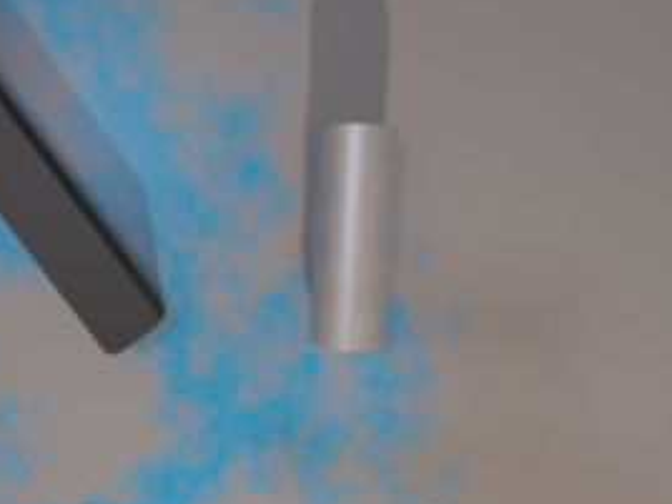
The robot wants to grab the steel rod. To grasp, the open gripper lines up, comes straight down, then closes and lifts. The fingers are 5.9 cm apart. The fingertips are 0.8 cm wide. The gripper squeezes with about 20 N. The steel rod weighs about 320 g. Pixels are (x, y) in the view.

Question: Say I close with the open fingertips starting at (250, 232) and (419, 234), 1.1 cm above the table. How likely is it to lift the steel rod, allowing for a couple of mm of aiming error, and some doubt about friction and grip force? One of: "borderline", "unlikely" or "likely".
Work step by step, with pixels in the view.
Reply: Way in: clear.
The fingers overlap it by 1.5 cm from their tips.
Width at the pads: 2.6 cm
Once gripped, the pads press on it head-on.
Weight: about 320 g
Center of mass: (352, 239), 0.2 cm horizontally from the middle of where it's gripped
The pads can hold that.
Answer: likely
